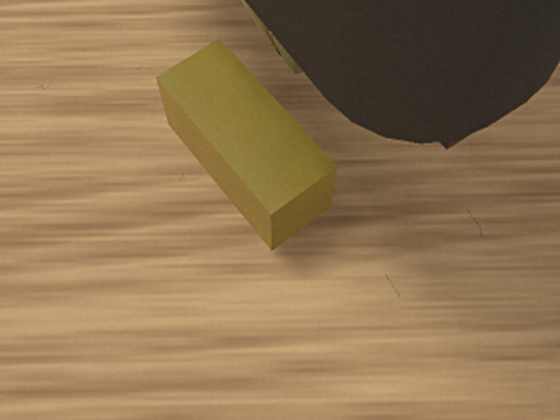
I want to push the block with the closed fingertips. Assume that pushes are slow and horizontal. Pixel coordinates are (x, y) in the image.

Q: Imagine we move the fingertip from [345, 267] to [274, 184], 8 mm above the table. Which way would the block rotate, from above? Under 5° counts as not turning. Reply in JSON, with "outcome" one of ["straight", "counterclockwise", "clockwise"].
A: {"outcome": "straight"}
